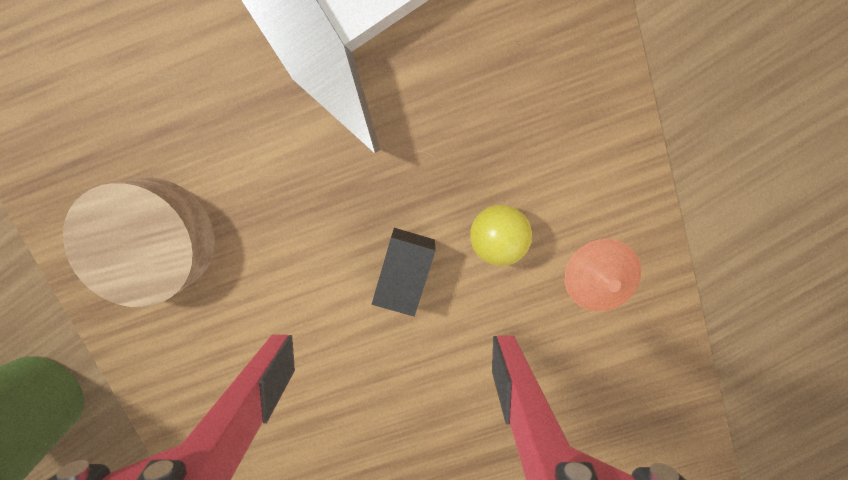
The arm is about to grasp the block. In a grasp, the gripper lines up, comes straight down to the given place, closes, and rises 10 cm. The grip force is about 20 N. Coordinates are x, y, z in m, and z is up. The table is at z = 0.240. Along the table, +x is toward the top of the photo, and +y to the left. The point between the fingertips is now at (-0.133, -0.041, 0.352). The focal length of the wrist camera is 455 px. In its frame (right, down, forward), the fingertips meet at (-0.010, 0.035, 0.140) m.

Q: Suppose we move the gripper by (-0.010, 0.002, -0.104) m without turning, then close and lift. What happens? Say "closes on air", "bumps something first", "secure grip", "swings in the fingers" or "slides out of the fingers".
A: secure grip

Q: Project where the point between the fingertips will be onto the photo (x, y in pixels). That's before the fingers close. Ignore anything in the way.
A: (404, 275)

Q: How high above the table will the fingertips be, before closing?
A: 0.008 m

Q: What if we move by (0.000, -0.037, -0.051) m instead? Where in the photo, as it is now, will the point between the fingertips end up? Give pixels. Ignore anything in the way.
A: (489, 294)

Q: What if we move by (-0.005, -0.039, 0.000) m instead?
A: (519, 367)

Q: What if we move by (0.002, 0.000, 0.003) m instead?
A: (392, 350)
